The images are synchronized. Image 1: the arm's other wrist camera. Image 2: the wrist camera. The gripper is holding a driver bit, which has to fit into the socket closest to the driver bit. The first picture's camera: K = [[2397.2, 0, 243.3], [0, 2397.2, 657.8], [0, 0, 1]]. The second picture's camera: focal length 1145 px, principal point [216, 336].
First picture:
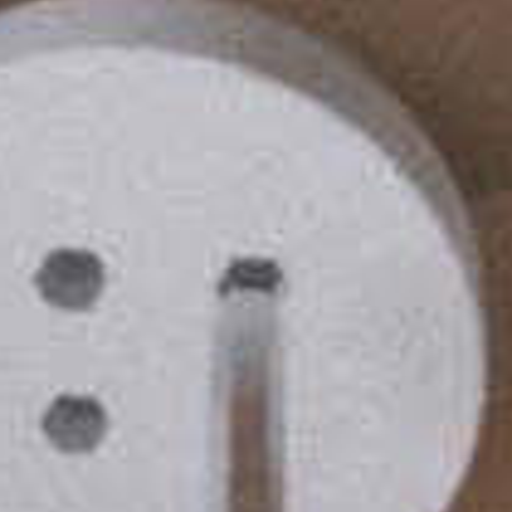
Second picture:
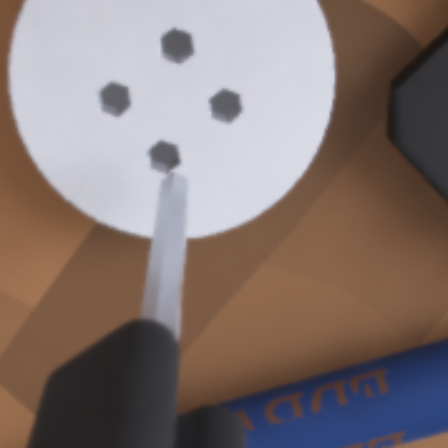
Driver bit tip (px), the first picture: [249, 315]
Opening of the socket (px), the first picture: [254, 290]
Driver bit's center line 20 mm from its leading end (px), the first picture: [245, 490]
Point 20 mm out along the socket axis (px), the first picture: [238, 451]
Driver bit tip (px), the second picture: [175, 185]
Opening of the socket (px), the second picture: [163, 157]
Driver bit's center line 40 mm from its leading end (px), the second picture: [164, 289]
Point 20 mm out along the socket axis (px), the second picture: [162, 194]
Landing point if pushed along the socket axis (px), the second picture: [175, 170]
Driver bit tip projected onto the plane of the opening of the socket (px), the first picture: [255, 253]

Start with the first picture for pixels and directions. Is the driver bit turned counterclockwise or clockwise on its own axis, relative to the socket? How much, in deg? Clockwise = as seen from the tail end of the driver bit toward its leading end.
Clockwise, 4°

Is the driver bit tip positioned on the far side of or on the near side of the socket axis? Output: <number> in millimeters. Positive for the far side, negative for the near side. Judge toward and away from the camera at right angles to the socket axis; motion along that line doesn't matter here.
-2.8
